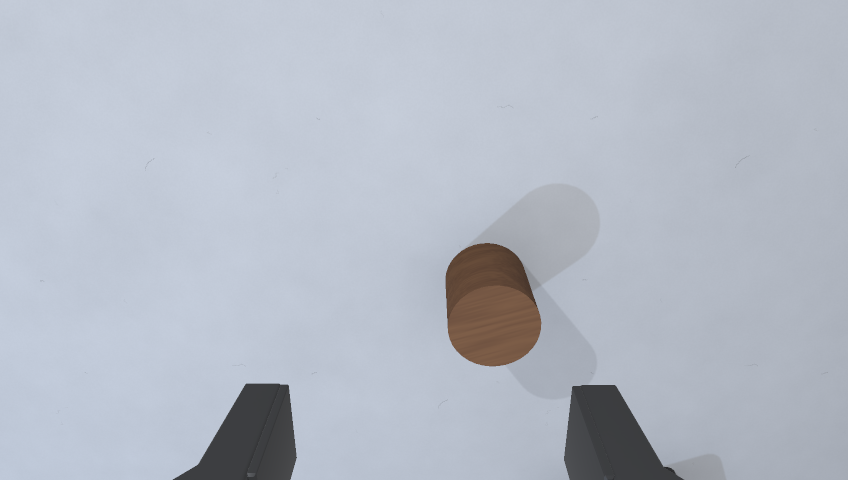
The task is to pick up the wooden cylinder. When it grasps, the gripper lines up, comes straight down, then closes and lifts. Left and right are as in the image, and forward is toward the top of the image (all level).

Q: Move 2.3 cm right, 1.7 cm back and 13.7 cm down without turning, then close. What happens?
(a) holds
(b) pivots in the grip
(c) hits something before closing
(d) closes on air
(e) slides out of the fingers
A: a

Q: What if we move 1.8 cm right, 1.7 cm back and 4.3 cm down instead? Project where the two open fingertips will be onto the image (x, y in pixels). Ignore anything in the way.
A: (378, 375) and (588, 376)

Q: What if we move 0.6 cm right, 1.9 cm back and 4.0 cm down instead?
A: (342, 388) and (554, 389)

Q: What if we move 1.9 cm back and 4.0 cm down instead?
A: (324, 386) and (536, 387)
